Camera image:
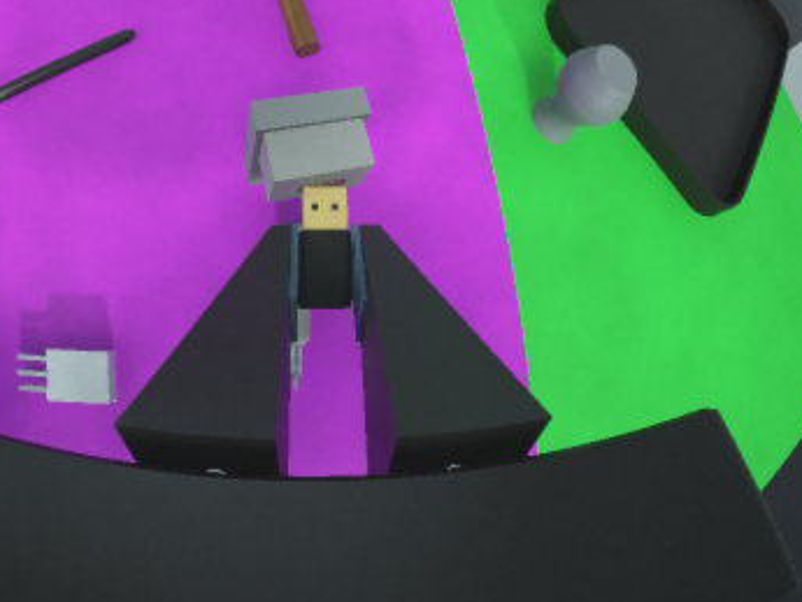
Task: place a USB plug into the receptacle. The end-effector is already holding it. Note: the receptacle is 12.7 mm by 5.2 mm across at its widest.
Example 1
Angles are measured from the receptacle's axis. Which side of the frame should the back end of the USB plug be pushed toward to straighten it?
Right

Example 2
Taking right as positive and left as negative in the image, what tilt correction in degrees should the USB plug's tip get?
-13°

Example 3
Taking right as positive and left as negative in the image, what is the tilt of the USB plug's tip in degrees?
13°
